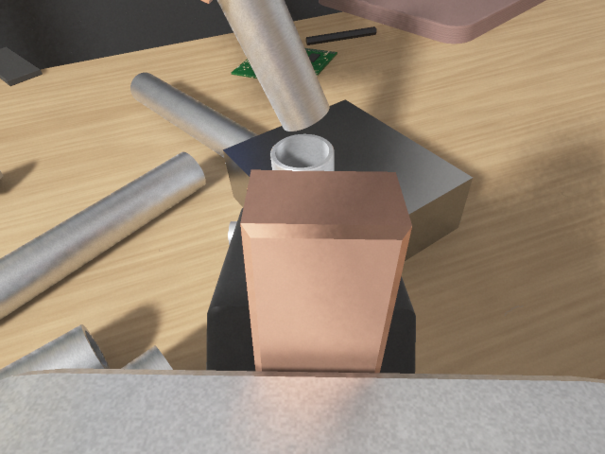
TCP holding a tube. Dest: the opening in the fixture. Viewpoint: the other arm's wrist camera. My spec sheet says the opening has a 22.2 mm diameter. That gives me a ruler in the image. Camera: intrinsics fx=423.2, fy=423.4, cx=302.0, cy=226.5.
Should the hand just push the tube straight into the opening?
No. Tilt the tube's top 21° to the right and 7° toward the viewer, pivoting on its leading end. Move the tube 2.5 mm to the left and 9.9 mm toward the viewer. Then push it straight in.
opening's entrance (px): (302, 151)
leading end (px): (305, 116)
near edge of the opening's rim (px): (303, 167)
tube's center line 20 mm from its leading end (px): (284, 71)
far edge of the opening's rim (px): (301, 136)
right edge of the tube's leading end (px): (329, 106)
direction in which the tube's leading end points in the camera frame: [0.41, 0.71, 0.58]
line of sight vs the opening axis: 55°
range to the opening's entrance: 17.7 cm
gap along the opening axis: 10.1 mm
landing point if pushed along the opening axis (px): (307, 137)
